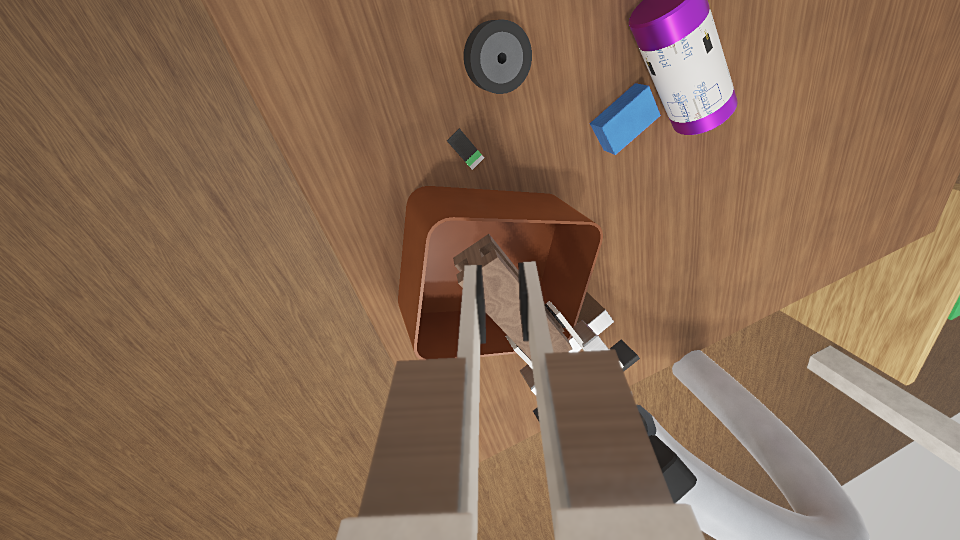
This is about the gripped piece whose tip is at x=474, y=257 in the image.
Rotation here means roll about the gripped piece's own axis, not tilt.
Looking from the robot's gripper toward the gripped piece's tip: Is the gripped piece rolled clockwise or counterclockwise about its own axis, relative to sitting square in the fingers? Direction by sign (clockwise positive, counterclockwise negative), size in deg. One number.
-11
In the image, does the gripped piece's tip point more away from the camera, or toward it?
Toward
